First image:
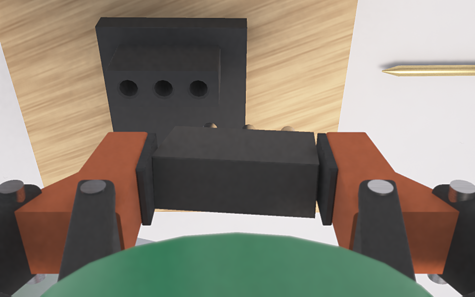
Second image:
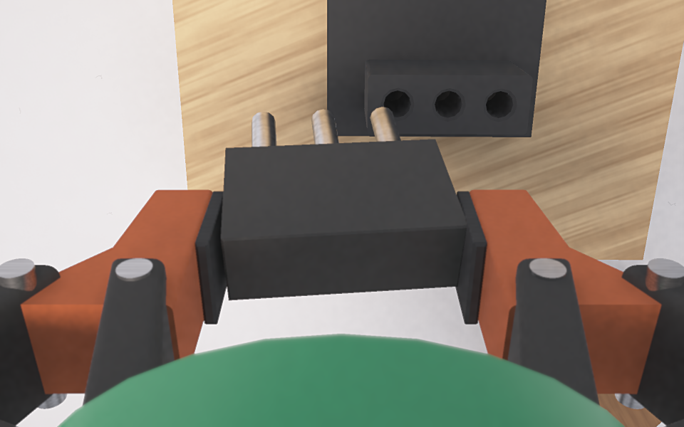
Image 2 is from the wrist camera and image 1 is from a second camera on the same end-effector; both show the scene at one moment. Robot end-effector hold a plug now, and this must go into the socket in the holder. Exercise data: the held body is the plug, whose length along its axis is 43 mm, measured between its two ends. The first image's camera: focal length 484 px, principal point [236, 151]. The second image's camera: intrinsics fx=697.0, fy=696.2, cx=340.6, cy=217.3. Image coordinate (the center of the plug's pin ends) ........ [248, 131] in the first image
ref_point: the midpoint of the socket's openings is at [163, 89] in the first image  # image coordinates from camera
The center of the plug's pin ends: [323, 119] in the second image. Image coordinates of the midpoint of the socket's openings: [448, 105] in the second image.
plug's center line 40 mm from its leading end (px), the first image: [235, 182]
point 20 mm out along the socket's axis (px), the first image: [155, 121]
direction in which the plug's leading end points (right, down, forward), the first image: [0.10, -0.33, 0.94]
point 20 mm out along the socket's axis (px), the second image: [462, 126]
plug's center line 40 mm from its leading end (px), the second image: [343, 250]
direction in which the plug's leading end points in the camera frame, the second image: [-0.10, -0.63, 0.77]
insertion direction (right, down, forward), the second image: [0.00, -0.37, 0.93]
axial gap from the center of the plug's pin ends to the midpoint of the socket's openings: 0.0226 m
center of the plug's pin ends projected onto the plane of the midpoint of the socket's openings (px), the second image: [325, 95]
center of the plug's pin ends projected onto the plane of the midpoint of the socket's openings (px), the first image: [247, 94]
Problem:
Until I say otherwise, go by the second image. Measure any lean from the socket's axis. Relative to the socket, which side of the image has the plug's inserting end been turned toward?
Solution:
Left
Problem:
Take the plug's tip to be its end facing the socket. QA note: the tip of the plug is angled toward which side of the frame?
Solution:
Left
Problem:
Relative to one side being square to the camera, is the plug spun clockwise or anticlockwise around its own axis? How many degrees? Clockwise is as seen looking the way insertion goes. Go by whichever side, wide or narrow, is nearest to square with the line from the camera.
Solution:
clockwise, 8°
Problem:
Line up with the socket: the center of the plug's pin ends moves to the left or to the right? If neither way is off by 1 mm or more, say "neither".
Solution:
right
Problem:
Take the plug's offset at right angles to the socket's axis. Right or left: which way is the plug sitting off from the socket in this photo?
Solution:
left
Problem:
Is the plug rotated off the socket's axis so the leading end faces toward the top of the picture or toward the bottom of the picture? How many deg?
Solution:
up, 17°
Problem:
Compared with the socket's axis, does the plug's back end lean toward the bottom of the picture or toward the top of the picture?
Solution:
down
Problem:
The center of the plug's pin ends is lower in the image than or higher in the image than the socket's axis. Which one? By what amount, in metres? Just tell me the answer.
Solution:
higher, 0.0022 m
